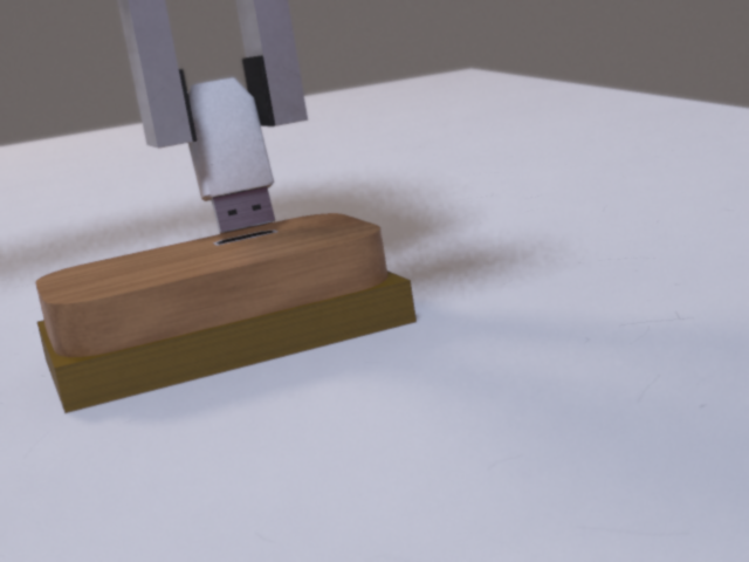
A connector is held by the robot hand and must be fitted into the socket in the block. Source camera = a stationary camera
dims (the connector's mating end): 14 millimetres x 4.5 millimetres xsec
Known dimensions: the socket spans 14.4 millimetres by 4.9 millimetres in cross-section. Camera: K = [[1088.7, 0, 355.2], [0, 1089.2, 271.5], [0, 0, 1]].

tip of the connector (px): [246, 228]
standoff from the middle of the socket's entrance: 0.20 cm
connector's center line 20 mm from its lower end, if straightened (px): [232, 148]
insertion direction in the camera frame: [0.16, 0.96, 0.22]
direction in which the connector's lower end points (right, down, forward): [0.24, 0.97, -0.04]
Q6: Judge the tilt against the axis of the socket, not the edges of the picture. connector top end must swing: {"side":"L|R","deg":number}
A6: {"side":"R","deg":3}
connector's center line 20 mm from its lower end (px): [228, 150]
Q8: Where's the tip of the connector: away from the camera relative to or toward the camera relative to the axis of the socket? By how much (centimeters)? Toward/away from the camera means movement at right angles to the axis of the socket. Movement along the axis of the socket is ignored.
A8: away, 0.08 cm
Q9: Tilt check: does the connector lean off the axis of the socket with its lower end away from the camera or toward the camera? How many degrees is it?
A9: toward, 15°
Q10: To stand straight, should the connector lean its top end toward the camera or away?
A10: toward
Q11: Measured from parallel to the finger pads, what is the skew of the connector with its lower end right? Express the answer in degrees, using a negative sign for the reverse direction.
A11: 0
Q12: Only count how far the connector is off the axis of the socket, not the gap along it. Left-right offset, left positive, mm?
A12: -0.9 mm
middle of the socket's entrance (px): [244, 237]
